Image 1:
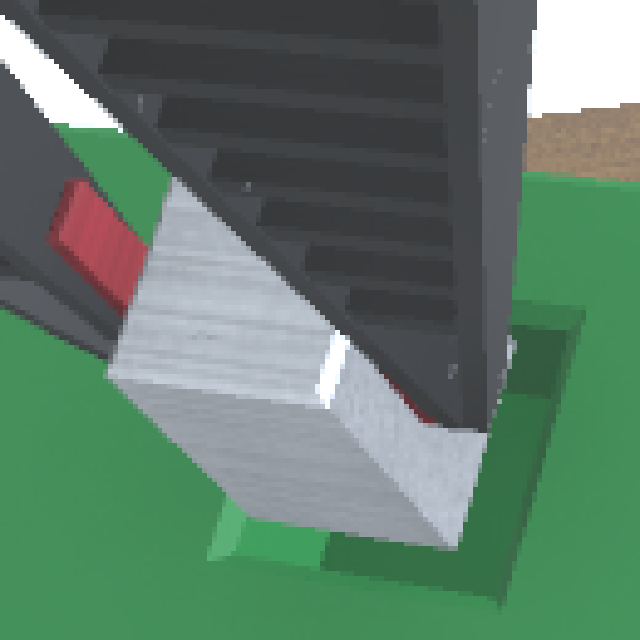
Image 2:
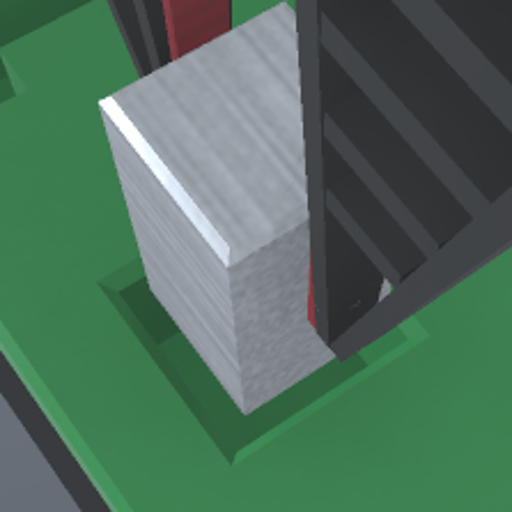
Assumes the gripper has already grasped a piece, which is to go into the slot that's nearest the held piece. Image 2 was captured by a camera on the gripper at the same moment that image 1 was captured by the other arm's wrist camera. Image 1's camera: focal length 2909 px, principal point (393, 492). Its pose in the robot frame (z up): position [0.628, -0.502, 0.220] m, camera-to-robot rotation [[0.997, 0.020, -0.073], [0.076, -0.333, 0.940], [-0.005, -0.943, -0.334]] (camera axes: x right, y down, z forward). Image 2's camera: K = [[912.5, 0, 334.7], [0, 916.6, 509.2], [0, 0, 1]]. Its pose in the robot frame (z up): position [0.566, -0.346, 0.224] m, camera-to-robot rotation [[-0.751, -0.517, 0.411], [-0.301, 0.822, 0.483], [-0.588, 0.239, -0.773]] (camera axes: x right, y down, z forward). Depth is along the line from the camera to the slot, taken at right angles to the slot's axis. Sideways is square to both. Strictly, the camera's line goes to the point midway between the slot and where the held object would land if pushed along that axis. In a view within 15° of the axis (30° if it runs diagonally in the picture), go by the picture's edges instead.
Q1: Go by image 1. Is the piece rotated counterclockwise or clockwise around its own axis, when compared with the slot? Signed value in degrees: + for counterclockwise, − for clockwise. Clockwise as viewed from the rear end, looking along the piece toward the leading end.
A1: 0.0
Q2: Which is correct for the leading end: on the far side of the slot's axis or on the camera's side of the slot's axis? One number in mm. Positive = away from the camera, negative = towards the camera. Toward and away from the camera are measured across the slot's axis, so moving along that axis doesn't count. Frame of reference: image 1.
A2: 0.4
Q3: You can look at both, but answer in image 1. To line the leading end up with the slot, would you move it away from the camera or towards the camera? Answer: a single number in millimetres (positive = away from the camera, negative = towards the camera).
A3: -0.4
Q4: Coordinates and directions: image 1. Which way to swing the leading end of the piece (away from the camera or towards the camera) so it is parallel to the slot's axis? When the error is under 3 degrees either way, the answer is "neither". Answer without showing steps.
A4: neither
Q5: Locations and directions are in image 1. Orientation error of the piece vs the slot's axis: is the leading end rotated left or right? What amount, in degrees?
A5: Left, 0.1 degrees
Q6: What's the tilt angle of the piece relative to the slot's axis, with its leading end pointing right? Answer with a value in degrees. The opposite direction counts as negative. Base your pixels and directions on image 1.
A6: -0.1
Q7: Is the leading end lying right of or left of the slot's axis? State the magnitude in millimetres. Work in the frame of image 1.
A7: Left, 0.3 mm
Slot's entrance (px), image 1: (394, 436)
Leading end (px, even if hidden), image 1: (386, 434)
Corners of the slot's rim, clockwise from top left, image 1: (307, 291), (564, 323), (488, 591), (227, 547)
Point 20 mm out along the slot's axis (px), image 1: (284, 308)
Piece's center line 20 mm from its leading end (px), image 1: (276, 306)
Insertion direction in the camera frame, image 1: [0.34, 0.37, 0.87]
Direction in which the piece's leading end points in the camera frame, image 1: [0.33, 0.37, 0.87]
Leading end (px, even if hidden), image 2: (266, 311)
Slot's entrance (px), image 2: (263, 308)
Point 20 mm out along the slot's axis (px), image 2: (255, 164)
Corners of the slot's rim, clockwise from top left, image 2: (115, 284), (288, 183), (410, 332), (235, 447)
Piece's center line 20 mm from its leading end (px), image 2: (259, 167)
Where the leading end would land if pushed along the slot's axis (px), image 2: (266, 312)
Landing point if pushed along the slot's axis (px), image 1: (387, 435)
